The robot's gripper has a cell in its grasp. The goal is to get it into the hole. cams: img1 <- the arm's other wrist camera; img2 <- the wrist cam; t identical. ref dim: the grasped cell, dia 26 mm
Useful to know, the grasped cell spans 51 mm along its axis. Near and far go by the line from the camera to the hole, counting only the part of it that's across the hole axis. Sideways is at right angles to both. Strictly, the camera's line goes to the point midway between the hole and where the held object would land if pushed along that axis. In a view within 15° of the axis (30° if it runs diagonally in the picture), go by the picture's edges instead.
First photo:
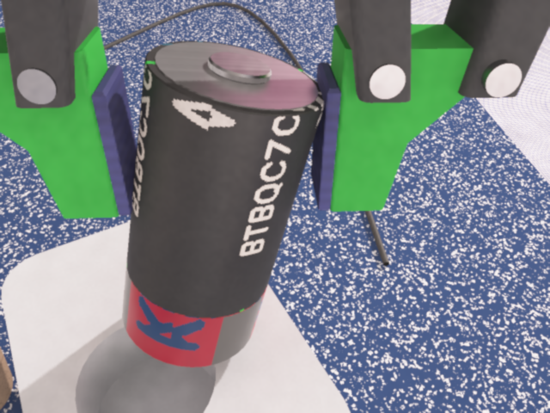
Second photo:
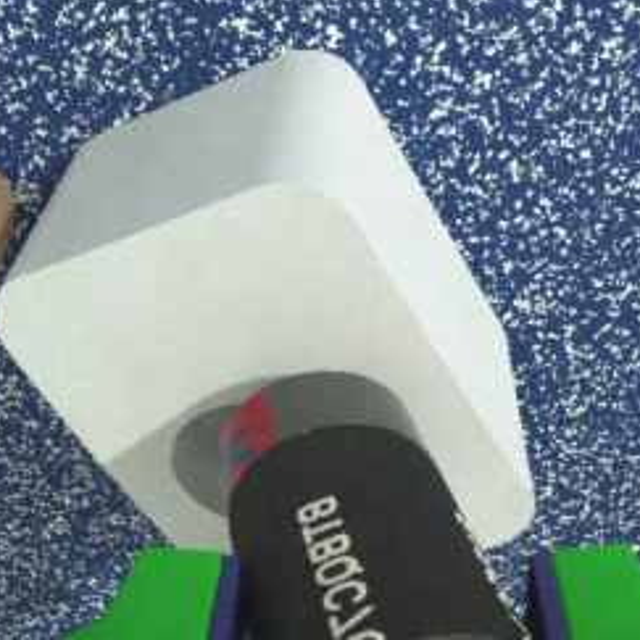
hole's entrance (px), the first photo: [146, 378]
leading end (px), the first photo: [190, 313]
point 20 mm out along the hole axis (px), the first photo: [125, 322]
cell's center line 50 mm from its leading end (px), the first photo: [239, 72]
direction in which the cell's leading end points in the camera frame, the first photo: [-0.23, 0.81, 0.54]
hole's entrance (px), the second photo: [264, 469]
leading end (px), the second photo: [318, 452]
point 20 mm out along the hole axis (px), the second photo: [250, 575]
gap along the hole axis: 6.4 mm
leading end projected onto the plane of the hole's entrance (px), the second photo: [320, 420]
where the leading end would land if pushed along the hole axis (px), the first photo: [193, 330]
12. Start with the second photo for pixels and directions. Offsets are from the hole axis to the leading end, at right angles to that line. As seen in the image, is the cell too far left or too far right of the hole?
Too far right
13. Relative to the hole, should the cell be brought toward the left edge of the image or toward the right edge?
It should be brought toward the left edge.
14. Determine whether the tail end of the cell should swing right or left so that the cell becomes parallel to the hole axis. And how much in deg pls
left, 12°
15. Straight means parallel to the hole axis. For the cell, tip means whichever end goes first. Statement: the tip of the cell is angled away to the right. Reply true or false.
false
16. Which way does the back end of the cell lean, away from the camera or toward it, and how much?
Toward the camera, 12 degrees.
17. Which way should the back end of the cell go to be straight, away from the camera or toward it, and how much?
Away from the camera, 12 degrees.
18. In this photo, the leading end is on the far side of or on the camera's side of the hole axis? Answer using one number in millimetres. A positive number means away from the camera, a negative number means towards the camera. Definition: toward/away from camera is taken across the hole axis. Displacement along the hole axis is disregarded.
-11.2
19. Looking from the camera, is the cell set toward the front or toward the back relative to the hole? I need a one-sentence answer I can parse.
It is set toward the front.
